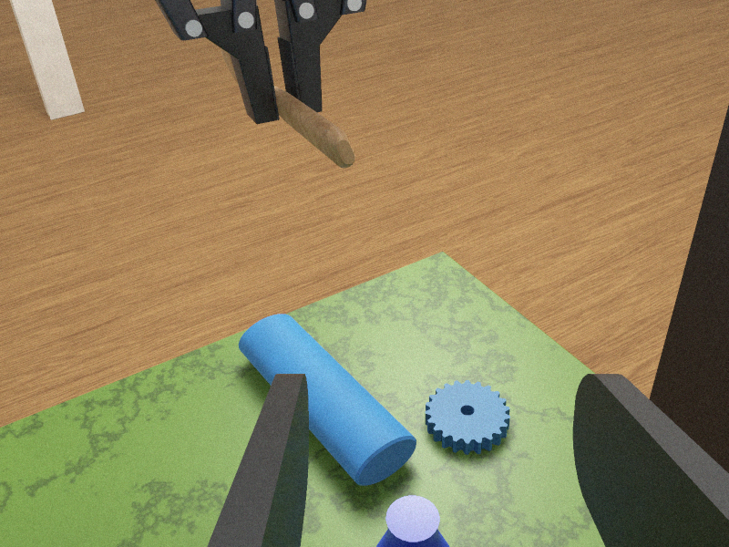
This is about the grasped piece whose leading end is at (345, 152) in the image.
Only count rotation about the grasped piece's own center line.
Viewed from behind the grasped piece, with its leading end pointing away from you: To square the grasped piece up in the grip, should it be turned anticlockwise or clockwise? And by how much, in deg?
anticlockwise, 18°

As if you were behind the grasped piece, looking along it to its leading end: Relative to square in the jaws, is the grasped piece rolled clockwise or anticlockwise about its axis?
clockwise
